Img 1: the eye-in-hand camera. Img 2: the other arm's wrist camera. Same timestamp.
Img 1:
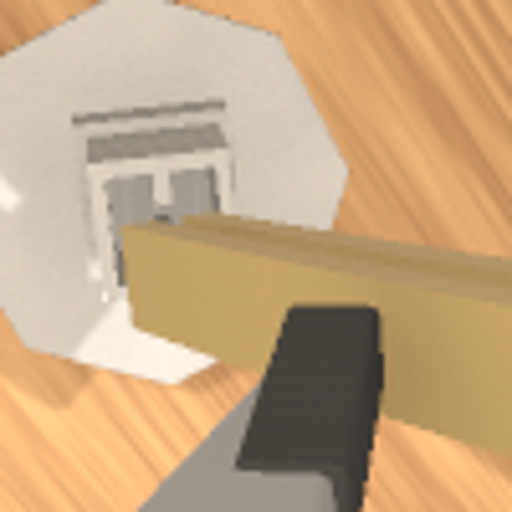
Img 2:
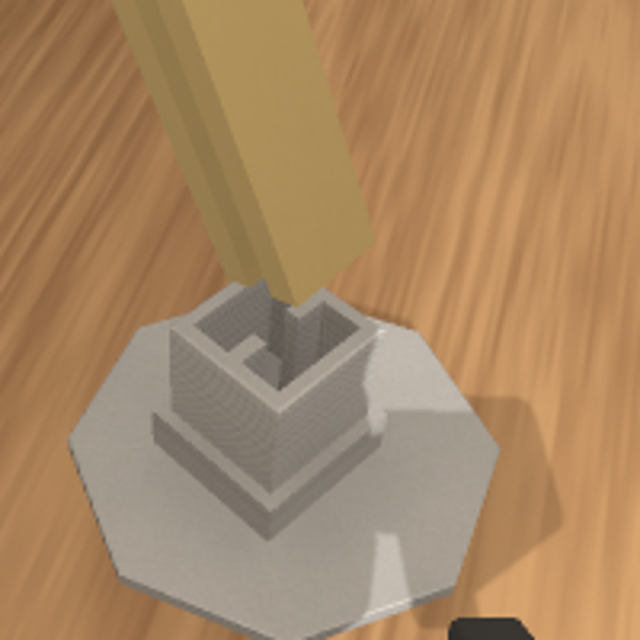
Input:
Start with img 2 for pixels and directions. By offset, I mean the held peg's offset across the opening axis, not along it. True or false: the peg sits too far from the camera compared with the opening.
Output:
True
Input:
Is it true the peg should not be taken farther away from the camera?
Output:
Yes
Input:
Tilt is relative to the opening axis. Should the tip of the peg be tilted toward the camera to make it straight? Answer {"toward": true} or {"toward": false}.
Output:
{"toward": false}
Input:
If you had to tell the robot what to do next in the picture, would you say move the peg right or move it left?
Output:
I'd say move it left.
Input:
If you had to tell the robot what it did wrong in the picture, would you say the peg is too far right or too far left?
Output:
I'd say it's too far right.
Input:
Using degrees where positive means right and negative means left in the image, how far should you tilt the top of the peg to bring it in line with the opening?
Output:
21°
